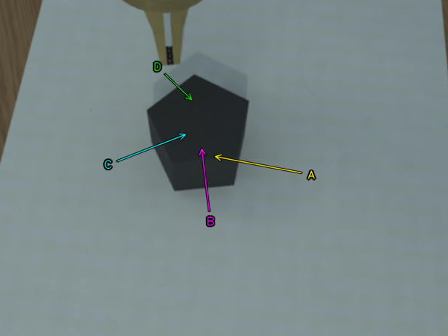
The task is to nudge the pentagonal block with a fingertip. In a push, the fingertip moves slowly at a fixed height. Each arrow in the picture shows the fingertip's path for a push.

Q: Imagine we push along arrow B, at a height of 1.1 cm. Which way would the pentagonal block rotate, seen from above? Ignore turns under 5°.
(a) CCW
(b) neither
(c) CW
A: b

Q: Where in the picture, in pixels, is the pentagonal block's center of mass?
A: [199, 136]

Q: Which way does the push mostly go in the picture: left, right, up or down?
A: up

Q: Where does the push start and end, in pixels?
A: From [209, 210] to [201, 149]
